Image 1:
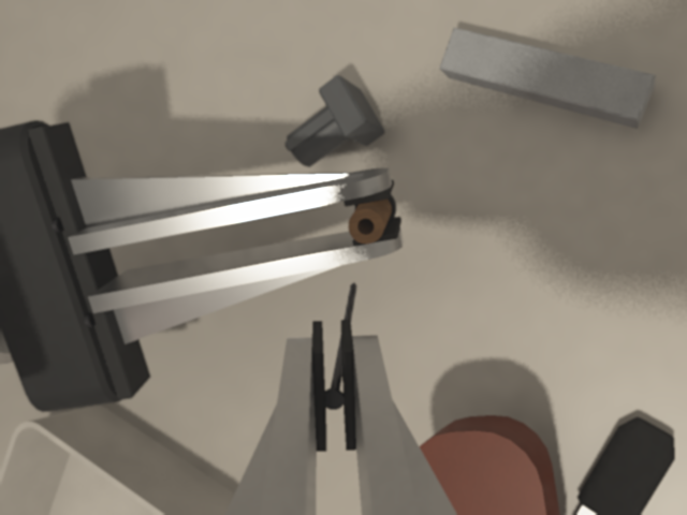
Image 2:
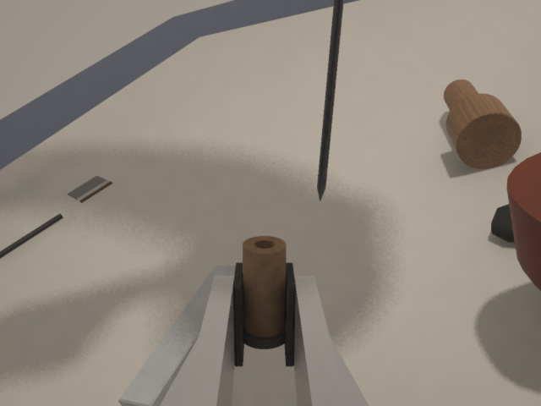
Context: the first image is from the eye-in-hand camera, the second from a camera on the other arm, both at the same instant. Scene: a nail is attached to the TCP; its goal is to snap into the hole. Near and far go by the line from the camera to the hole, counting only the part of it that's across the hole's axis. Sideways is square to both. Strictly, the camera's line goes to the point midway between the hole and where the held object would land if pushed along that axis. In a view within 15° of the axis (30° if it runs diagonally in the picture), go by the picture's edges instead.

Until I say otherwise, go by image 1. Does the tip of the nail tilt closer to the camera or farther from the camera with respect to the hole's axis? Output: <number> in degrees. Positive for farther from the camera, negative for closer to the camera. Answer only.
-0.3
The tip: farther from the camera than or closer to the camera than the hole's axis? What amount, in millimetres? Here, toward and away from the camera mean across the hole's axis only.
farther, 12.5 mm
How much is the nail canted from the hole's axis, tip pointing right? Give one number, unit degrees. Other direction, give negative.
-5.4
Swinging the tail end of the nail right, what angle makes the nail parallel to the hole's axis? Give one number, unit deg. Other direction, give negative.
-5.4
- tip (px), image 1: x=354, y=282
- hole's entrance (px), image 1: x=365, y=226
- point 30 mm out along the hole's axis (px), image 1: x=349, y=256
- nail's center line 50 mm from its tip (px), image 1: x=338, y=369
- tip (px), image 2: x=320, y=200
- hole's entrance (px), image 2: x=264, y=244
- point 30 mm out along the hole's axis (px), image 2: x=264, y=119
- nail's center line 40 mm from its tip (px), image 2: x=337, y=11
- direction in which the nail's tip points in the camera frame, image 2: [-0.06, 0.96, 0.28]
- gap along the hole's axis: 12.6 mm
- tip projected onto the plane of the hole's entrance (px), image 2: x=318, y=251
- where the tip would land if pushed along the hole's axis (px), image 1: x=360, y=269
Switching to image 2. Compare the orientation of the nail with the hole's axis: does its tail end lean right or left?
right
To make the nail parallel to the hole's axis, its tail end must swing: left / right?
left
